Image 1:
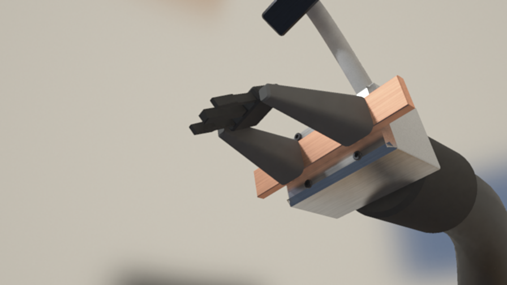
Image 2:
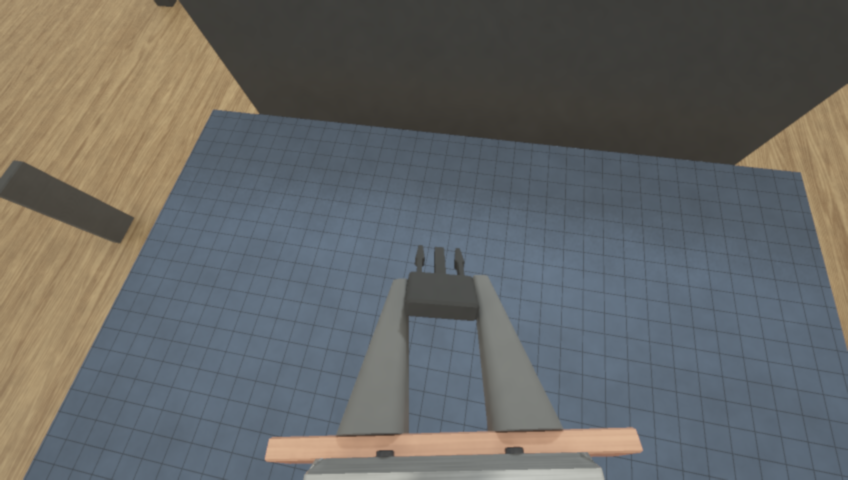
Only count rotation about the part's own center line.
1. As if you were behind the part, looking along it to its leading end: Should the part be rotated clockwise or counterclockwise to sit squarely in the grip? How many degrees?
counterclockwise, 9°
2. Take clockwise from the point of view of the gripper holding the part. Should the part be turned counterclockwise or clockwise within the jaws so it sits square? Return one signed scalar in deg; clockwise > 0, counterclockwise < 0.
-9
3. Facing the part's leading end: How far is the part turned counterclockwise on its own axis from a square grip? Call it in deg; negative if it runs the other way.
9
